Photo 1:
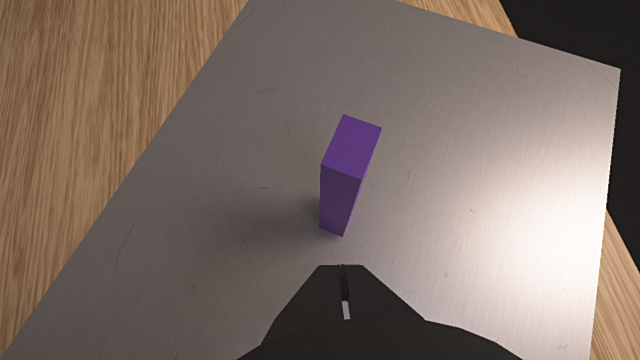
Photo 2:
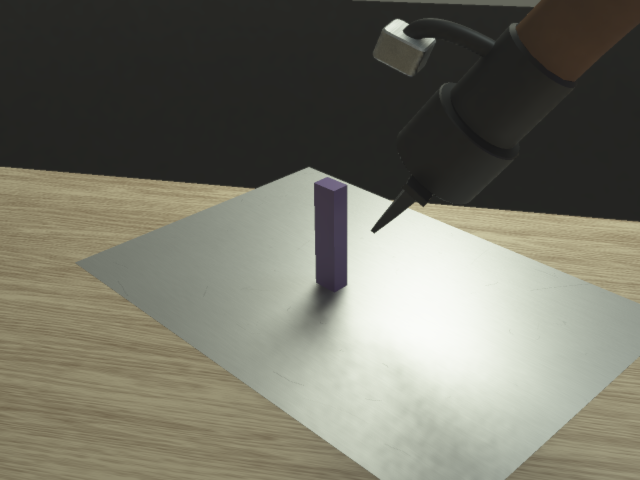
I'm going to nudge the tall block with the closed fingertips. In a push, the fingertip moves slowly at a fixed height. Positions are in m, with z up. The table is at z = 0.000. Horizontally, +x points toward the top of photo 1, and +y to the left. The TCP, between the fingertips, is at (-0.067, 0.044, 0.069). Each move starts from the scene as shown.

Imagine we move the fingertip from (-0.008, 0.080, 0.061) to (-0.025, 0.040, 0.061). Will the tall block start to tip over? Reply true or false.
true

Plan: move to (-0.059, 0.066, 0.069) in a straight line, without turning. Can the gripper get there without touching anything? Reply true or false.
true

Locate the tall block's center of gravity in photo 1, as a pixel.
(342, 190)

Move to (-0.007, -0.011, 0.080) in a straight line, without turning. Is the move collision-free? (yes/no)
yes

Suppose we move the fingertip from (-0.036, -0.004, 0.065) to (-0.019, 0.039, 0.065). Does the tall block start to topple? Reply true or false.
true

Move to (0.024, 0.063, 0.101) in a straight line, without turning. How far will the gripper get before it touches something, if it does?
About 0.031 m

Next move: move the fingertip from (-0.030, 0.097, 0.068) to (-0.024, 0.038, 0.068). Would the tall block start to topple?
Yes.
